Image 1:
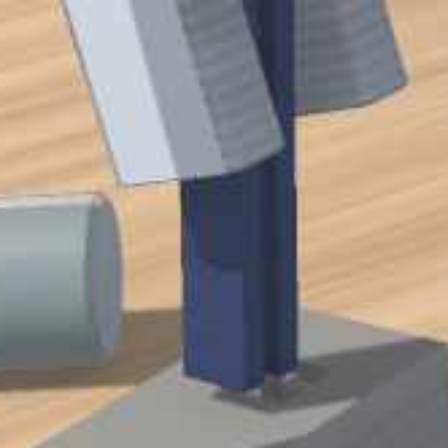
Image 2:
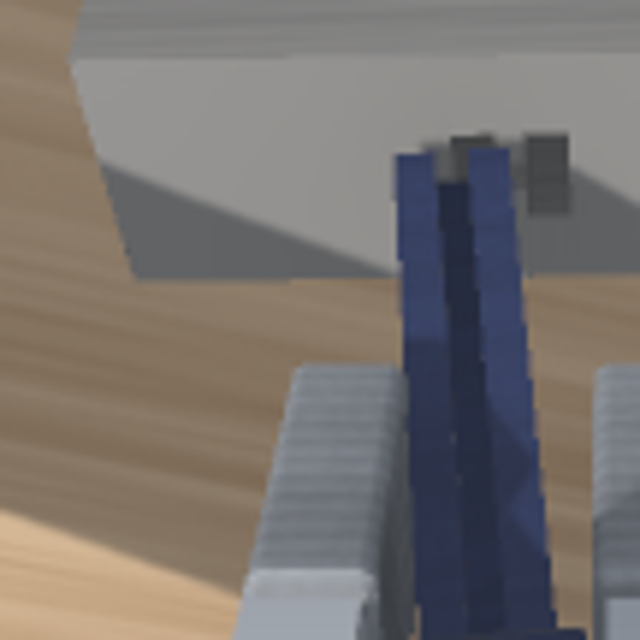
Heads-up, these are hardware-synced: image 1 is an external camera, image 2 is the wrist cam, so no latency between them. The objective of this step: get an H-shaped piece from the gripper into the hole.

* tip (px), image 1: (241, 373)
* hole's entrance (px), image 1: (276, 378)
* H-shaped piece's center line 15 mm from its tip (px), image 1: (238, 214)
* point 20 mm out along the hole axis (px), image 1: (257, 174)
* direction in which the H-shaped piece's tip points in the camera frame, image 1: [0.00, 0.99, 0.16]
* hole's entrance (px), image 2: (512, 177)
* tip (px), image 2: (454, 190)
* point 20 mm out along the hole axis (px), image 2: (502, 410)
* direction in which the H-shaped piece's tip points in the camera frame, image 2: [-0.10, -0.78, 0.61]
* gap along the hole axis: 1.9 mm
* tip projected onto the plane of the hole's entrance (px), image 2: (455, 169)
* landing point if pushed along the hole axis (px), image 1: (243, 393)
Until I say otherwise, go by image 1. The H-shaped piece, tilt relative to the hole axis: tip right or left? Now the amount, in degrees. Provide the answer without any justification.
left, 4 degrees
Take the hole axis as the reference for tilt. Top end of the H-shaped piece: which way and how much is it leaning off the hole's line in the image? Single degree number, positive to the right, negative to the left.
4°
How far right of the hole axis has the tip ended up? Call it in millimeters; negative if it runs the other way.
-3.1
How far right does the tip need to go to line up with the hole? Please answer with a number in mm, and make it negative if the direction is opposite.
+3.1
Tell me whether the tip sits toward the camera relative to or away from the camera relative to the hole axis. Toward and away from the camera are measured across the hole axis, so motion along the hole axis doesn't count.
toward
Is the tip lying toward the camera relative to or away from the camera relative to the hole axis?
toward
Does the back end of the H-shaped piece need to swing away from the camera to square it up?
No
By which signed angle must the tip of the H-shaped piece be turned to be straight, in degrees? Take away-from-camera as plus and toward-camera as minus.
+4°
